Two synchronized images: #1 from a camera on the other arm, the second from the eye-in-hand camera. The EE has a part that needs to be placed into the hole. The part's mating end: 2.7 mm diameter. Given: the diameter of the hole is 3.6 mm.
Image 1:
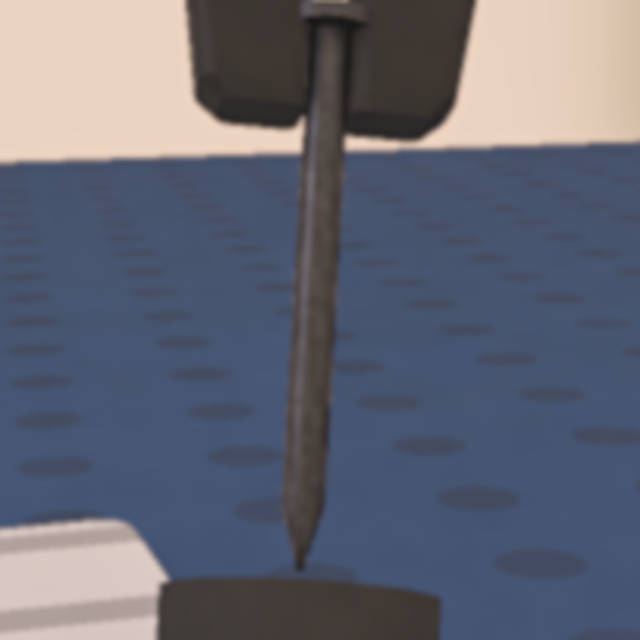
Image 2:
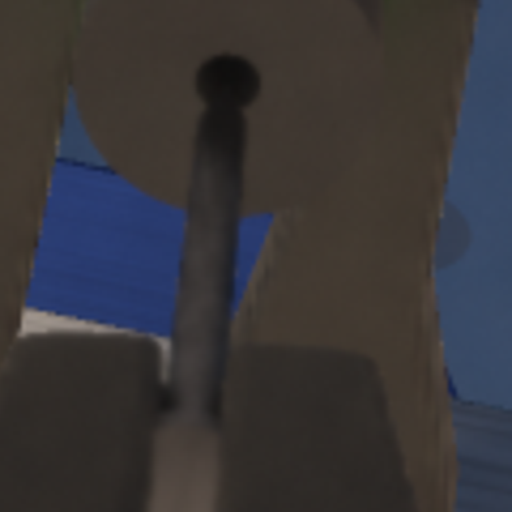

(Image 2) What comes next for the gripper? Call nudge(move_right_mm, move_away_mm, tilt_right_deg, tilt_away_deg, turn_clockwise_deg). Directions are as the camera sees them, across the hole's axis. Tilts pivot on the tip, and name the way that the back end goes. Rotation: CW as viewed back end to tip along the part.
nudge(0.0, 0.3, 0, 0, 0)
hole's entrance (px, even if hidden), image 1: (299, 593)
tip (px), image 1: (299, 571)
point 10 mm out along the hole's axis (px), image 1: (308, 427)
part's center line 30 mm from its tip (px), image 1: (327, 81)
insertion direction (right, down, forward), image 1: [-0.06, 1.00, -0.05]
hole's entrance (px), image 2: (227, 83)
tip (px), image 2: (226, 89)
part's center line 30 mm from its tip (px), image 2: (191, 426)
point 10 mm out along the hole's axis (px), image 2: (217, 177)
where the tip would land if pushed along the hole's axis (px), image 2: (227, 77)
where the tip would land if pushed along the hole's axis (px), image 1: (298, 594)
